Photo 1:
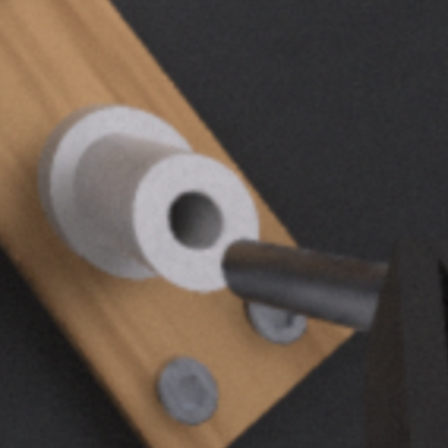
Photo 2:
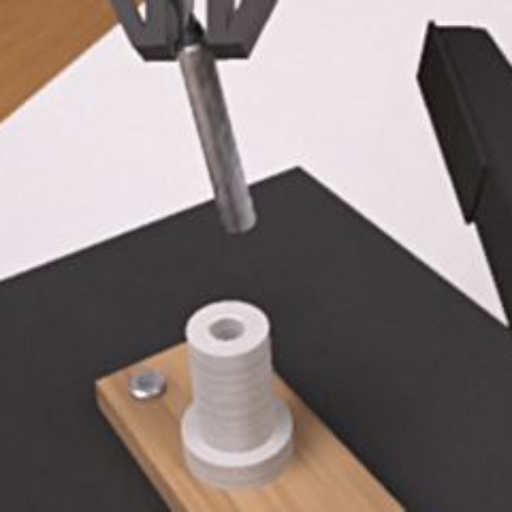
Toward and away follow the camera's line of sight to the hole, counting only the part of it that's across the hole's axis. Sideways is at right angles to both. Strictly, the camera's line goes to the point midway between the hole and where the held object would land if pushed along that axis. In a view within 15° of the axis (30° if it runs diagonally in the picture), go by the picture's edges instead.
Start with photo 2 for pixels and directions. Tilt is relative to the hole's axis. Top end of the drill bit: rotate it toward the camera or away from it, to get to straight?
Away

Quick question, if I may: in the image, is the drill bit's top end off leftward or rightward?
It is off 8° leftward.

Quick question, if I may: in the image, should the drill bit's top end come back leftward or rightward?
It should come back 8° rightward.

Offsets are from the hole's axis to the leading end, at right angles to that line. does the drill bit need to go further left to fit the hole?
yes

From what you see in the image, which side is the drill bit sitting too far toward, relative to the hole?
The right

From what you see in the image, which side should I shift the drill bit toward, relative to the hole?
The left
